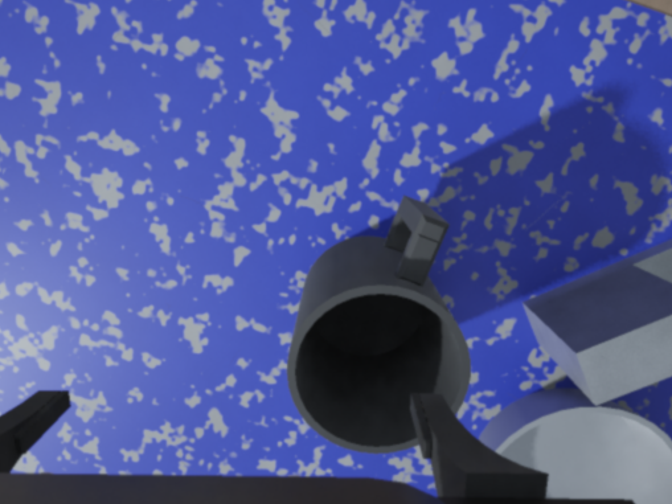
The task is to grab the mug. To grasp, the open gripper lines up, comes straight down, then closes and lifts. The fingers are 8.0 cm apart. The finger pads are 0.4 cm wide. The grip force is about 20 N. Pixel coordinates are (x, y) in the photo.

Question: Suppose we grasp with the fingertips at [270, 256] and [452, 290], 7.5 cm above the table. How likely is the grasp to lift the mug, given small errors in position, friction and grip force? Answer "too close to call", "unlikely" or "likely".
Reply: likely
